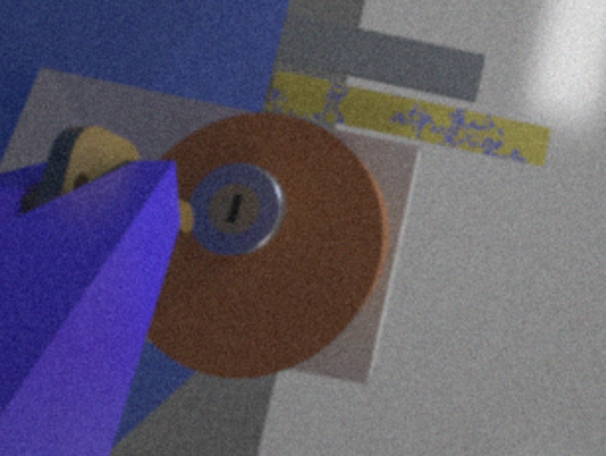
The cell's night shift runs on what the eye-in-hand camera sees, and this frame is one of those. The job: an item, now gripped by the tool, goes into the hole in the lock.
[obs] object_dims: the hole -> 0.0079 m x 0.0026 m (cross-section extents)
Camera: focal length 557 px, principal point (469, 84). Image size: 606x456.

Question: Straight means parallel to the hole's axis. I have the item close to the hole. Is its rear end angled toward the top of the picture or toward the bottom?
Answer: Top

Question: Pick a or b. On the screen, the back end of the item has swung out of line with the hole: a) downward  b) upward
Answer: b

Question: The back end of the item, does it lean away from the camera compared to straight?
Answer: Yes

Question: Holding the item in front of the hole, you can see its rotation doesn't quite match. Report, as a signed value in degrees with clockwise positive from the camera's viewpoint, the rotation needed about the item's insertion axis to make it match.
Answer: +12 degrees

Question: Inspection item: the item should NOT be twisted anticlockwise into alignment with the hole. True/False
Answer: True

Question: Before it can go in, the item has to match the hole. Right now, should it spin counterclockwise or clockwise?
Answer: clockwise

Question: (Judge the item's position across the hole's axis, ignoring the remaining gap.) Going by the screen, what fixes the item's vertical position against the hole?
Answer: Bring it higher
